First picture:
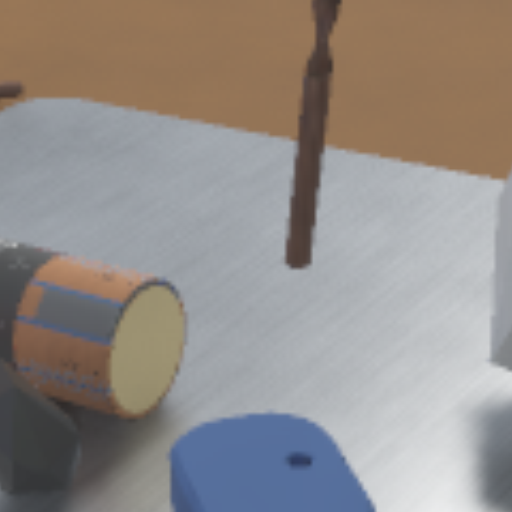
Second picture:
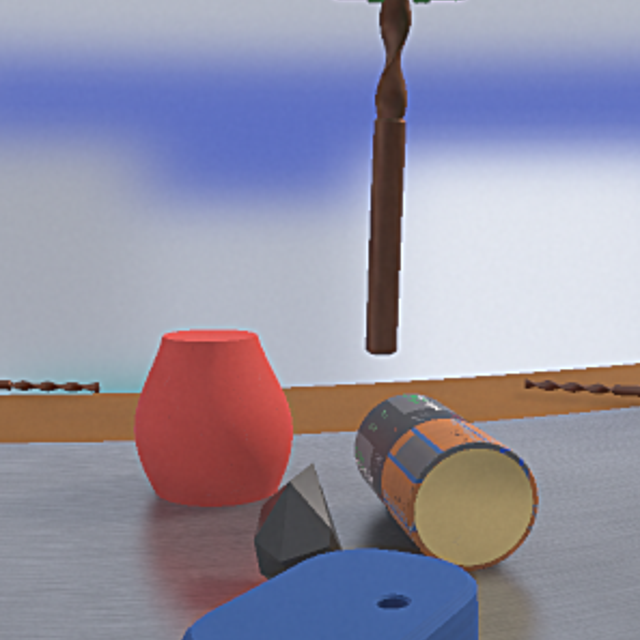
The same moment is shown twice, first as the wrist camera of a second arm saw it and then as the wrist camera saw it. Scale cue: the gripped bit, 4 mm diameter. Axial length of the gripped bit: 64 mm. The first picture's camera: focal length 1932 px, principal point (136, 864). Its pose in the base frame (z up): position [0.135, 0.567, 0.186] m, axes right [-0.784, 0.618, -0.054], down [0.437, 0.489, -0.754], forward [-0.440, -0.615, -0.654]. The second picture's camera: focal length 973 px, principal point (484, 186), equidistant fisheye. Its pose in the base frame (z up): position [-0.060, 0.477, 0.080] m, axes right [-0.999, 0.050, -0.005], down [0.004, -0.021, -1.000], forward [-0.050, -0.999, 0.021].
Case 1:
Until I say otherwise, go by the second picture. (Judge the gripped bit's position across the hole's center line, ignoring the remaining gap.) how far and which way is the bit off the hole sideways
0.6 mm left
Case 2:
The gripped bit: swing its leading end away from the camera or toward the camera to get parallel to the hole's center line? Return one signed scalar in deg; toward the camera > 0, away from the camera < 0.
6
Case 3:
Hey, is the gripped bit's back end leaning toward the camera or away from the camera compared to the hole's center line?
toward
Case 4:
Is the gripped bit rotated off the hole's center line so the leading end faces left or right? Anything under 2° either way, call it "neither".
left
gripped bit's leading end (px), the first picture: (297, 264)
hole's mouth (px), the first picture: (299, 459)
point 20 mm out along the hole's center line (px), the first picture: (299, 345)
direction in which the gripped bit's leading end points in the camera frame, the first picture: [-0.05, 0.72, 0.69]
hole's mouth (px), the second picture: (392, 601)
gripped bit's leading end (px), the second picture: (381, 352)
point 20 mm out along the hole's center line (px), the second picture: (388, 457)
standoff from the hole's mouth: 33.5 mm
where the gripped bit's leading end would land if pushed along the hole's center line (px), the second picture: (387, 601)
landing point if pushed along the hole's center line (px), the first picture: (297, 461)
